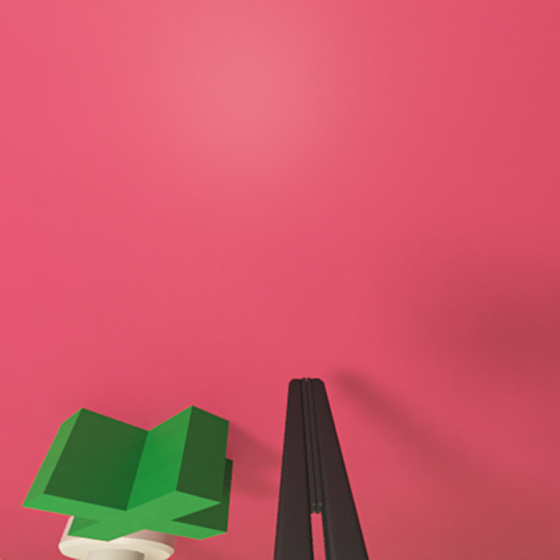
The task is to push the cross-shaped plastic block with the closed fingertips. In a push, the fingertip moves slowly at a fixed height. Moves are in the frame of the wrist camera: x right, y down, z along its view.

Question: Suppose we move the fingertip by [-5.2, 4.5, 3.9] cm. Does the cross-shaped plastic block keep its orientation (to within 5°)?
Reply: Yes
